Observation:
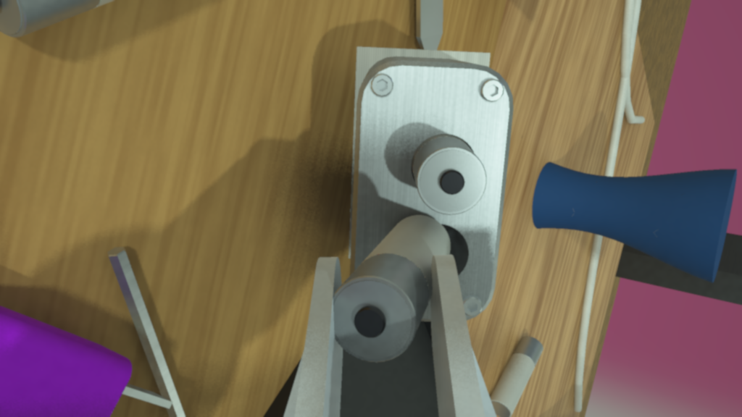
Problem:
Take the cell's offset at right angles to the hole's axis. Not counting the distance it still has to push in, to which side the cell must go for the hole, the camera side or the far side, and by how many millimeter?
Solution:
To the far side, 3.8 mm.

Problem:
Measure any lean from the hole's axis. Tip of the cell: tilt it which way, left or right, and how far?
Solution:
11° to the left

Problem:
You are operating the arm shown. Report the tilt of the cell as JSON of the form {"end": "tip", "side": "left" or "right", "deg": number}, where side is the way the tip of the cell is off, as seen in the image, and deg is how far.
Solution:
{"end": "tip", "side": "right", "deg": 11}

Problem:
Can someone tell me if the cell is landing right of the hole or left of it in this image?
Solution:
It's landing left of it.

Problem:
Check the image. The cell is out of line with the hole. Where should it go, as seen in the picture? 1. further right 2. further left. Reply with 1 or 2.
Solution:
1

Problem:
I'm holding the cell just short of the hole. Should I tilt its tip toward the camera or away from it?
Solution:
Toward the camera.
